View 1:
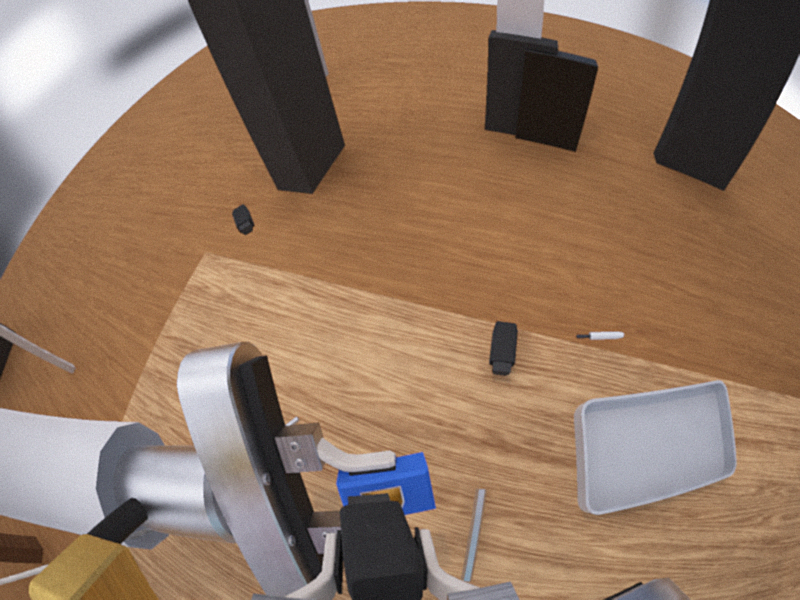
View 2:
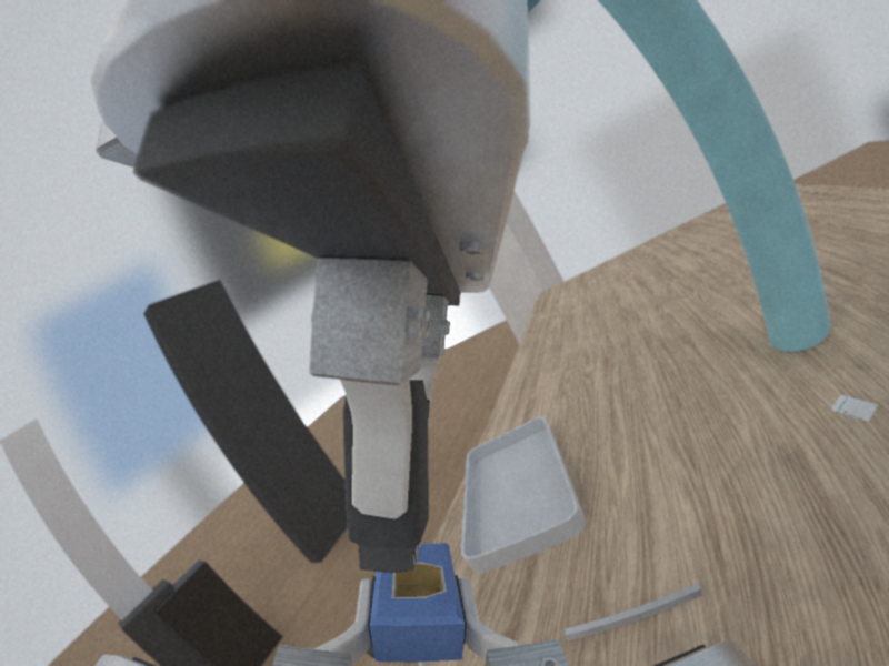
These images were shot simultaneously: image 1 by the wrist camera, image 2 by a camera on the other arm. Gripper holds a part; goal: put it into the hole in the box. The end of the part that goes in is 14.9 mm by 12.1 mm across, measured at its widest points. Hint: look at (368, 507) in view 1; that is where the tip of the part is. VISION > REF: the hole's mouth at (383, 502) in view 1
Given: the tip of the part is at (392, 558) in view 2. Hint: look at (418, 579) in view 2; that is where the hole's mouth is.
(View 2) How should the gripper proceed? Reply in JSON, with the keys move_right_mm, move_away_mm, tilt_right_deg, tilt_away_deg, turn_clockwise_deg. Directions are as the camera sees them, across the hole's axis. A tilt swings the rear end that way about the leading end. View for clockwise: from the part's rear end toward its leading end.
{"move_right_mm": 6.4, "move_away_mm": 4.7, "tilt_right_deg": 0, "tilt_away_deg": -7, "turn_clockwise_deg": -10}
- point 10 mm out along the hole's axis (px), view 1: (384, 516)
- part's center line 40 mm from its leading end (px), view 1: (385, 582)
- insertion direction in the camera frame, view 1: [-0.08, -0.02, 1.00]
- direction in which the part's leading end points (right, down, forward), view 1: [-0.19, 0.00, 0.98]
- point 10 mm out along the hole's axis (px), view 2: (417, 550)
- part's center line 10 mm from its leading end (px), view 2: (391, 522)
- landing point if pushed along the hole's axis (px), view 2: (394, 590)
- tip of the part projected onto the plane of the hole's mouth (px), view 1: (368, 492)

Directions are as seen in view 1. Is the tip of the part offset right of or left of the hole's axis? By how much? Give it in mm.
left, 6 mm

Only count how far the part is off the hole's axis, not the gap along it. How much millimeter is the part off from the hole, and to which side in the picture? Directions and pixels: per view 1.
6 mm to the left
